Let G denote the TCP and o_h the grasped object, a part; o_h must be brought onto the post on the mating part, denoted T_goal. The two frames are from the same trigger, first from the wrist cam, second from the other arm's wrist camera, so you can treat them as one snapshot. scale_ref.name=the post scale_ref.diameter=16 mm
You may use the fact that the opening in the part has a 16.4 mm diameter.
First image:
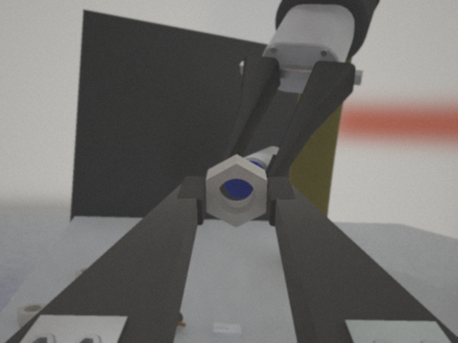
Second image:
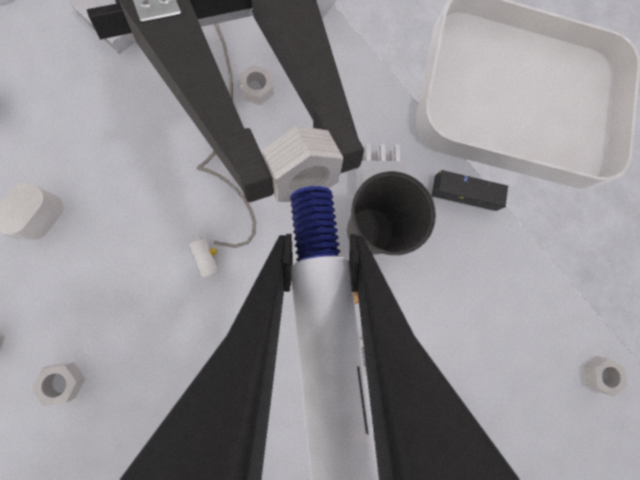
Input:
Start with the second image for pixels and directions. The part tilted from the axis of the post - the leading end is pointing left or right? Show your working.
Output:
Leading end at (309,181)
10 mm back along its center line: (299,160)
If it were straight, that would be at (306,156)
The difference has a component of 7.7 px left
At about 2.67 px/mm, that's 7.7 / 2.67 = 2.9 mm
Its back end leans asin(2.9 / 10) = 17° that way, so its leading end points right
=> Right
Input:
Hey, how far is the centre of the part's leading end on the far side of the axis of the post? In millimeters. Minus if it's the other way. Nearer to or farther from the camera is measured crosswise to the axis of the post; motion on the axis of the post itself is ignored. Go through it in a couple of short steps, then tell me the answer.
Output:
The second image: leading end at (309,181), post at (311,194)
The first image: leading end at (236,184), post at (239,182)
Let g be the gap along the axis, d the offset away from the second image's camera, and s the offset to the right in the second image
s ≈ 0.0 mm
In the second image it looks 4.8 mm out along the axis: 0.92 g - 0.38 d = 4.8
In the first image it looks 1.6 mm out along the axis: 0.32 g + 0.67 d + 0.68 s = 1.6
Solving: g = 5.2 mm, d = -0.1 mm
=> -0.1
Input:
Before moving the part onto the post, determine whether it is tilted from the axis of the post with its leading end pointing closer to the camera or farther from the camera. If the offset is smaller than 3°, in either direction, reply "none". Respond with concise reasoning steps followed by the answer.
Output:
Leading end at (309,181)
10 mm back along its center line: (299,160)
If it were straight, that would be at (306,156)
The difference has a component of 1.8 px farther from the camera
At about 1.28 px/mm, that's 1.8 / 1.28 = 1.4 mm
Its back end leans asin(1.4 / 10) = 8° that way, so its leading end points closer to the camera
=> Closer
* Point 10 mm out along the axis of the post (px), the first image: (233,186)
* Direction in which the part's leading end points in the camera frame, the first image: [0.02, -0.33, 0.94]
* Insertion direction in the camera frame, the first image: [0.29, -0.14, 0.95]
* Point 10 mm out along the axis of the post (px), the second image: (308,169)
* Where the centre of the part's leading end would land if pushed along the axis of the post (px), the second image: (311,194)
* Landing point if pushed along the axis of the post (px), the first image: (239,182)
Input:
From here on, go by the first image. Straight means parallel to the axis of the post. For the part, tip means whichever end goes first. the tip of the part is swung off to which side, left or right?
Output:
left
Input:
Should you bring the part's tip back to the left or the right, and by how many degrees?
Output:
The right, 15°
